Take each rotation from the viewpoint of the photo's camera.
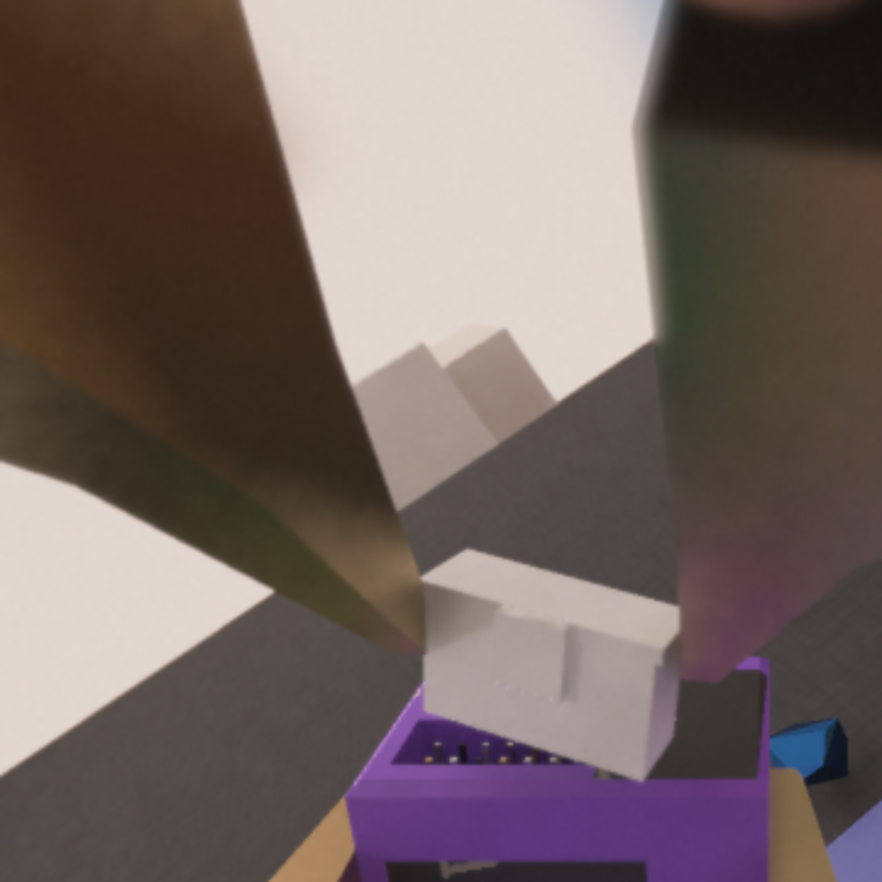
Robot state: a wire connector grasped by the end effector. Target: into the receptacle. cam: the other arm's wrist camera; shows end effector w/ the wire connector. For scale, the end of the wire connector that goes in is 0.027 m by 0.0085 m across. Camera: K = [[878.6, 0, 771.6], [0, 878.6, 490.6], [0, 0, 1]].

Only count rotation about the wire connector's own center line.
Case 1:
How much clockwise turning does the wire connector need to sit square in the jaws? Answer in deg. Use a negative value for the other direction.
-17
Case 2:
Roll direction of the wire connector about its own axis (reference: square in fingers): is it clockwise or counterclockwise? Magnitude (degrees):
Clockwise, 17 degrees
